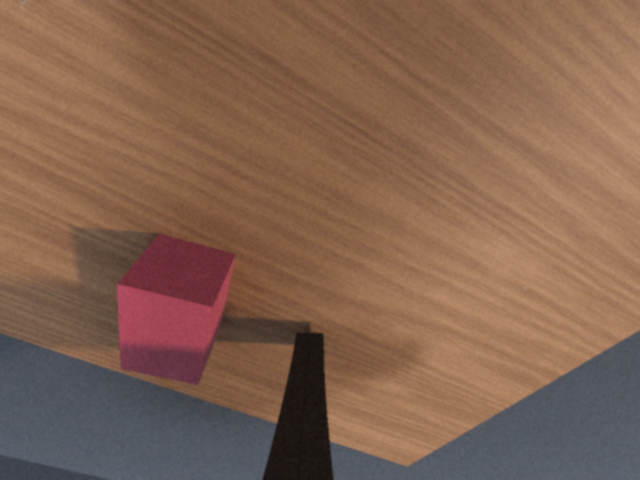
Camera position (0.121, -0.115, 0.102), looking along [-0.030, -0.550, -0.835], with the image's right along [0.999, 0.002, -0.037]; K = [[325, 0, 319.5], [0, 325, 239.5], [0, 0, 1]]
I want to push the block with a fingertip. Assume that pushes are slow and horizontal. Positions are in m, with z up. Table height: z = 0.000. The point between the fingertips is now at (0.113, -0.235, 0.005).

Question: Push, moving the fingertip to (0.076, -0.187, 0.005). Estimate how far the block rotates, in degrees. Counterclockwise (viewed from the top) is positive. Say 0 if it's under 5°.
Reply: 30
